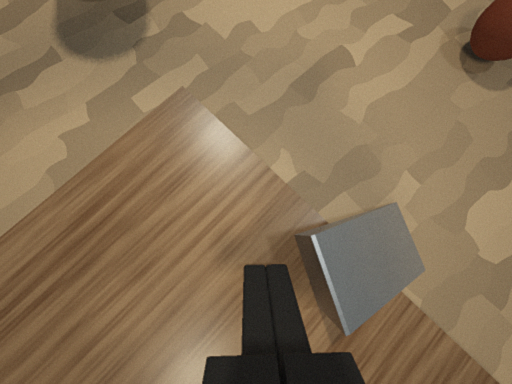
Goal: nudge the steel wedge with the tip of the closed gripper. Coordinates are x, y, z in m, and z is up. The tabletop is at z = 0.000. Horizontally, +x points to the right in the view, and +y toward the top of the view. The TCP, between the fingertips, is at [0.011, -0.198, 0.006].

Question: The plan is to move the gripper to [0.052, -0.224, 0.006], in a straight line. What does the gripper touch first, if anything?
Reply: The steel wedge

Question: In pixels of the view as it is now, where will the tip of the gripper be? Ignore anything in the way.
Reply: [334, 319]

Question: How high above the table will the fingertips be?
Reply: 0.006 m
